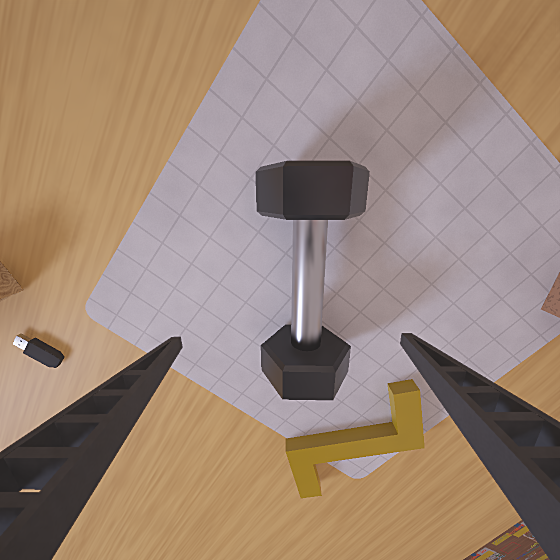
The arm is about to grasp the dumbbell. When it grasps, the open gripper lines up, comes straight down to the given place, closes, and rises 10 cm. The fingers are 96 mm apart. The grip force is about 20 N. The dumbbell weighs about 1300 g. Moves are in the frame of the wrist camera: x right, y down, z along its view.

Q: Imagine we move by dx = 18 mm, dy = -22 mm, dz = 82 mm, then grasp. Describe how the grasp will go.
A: It's held firmly, and lifts cleanly.

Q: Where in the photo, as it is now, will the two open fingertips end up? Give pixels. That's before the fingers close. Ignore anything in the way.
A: (246, 286) and (371, 284)

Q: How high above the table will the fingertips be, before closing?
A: 27 mm

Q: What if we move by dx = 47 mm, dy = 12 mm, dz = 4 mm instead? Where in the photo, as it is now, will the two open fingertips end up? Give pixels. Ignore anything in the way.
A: (287, 365) and (500, 362)

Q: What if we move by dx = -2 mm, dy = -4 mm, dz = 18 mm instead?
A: (191, 325) and (378, 322)

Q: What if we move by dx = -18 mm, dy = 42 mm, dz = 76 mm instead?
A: (197, 372) and (326, 371)
